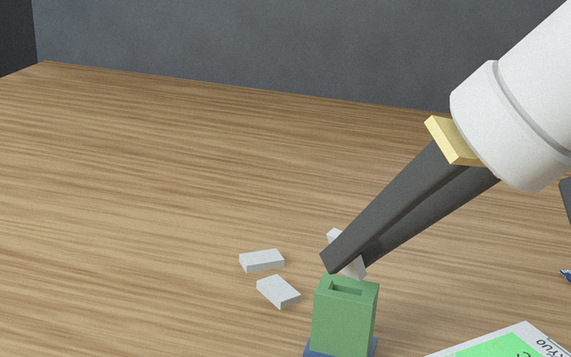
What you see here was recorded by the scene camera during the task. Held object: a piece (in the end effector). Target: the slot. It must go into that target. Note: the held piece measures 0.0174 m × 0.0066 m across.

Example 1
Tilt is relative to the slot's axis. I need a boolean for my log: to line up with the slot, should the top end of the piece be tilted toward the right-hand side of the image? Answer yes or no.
yes

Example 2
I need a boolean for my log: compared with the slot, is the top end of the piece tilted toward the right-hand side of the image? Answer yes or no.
no

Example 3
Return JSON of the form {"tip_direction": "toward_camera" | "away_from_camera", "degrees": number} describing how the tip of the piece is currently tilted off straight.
{"tip_direction": "away_from_camera", "degrees": 11}

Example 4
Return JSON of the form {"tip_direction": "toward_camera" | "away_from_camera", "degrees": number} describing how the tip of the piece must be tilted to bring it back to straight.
{"tip_direction": "toward_camera", "degrees": 11}

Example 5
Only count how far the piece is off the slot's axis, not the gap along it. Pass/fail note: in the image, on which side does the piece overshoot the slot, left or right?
Right

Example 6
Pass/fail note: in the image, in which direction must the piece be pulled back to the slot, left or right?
Left

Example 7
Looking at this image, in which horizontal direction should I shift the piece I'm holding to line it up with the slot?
To the left.

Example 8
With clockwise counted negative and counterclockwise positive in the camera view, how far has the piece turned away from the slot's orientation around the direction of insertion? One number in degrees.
-32°

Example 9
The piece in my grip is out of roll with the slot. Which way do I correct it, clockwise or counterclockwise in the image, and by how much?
Counterclockwise, by 32°.
